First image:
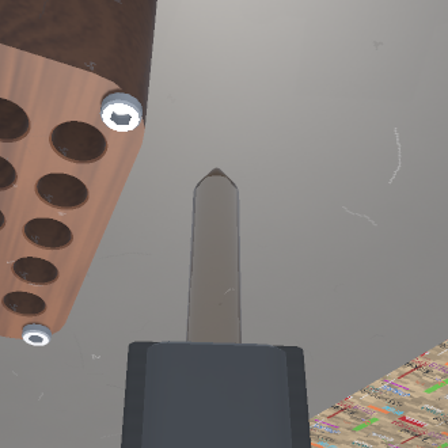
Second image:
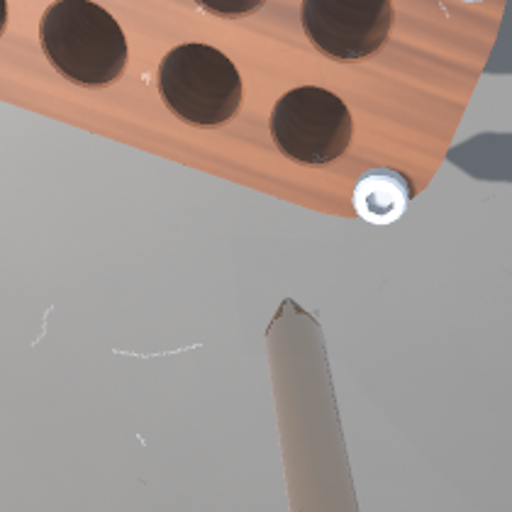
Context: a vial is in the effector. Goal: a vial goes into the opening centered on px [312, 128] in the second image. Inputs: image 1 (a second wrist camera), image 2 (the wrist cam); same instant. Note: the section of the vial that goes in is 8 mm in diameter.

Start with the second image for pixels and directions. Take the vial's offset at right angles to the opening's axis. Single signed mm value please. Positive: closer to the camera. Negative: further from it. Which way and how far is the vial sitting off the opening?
-24.9

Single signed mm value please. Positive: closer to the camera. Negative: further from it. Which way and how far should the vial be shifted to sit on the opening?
24.9
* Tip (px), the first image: (216, 172)
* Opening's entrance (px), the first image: (78, 143)
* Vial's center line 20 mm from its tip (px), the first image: (215, 239)
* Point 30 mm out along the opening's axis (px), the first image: (57, 281)
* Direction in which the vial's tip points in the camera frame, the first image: [0.01, -0.71, 0.70]
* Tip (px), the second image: (287, 304)
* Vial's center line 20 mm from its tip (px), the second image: (305, 403)
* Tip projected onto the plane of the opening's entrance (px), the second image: (289, 297)
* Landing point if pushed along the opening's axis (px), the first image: (216, 166)

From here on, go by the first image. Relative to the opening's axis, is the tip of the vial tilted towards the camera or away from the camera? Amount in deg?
14° away

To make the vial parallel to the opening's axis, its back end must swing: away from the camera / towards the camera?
Away
